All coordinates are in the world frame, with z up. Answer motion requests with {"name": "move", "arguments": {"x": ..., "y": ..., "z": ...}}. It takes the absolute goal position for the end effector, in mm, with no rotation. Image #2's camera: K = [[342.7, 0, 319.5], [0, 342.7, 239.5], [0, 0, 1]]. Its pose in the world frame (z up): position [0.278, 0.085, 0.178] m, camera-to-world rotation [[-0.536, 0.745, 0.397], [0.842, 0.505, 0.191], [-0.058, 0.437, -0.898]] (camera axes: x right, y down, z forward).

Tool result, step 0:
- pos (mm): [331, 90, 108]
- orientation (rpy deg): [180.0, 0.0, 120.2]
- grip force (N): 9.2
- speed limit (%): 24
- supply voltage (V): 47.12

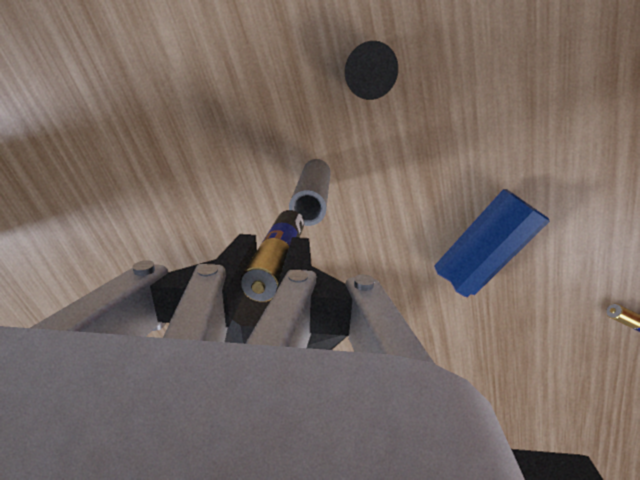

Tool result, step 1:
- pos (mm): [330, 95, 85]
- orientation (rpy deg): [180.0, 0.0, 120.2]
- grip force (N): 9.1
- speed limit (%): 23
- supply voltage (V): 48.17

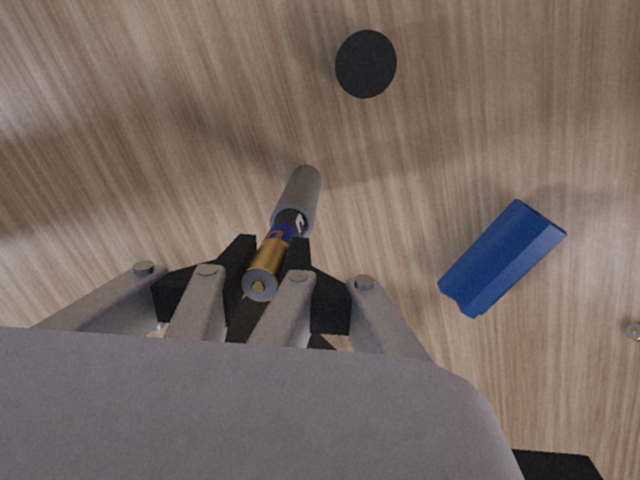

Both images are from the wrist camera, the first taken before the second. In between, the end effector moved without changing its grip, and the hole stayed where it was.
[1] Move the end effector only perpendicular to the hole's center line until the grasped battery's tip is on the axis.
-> {"name": "move", "arguments": {"x": 331, "y": 96, "z": 85}}

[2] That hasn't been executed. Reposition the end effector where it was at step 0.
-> {"name": "move", "arguments": {"x": 331, "y": 90, "z": 108}}
